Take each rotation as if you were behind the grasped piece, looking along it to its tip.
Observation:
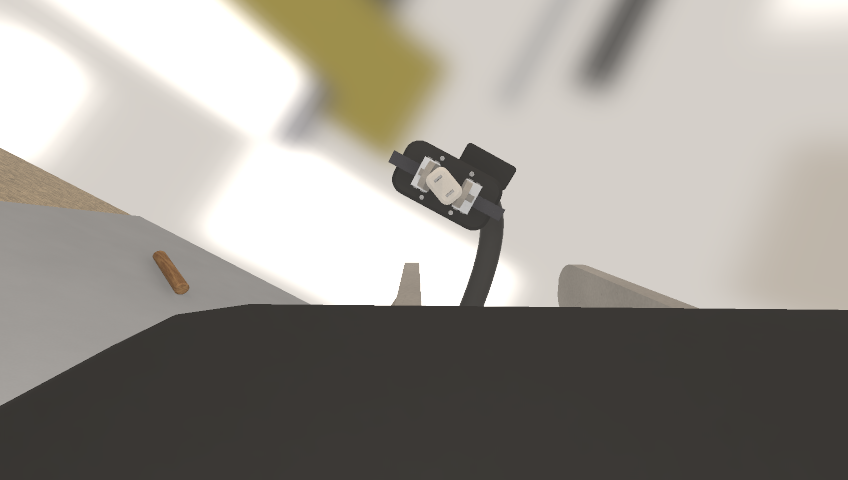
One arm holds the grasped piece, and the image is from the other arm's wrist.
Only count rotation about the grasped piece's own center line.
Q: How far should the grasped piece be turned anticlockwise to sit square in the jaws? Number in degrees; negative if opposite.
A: -22
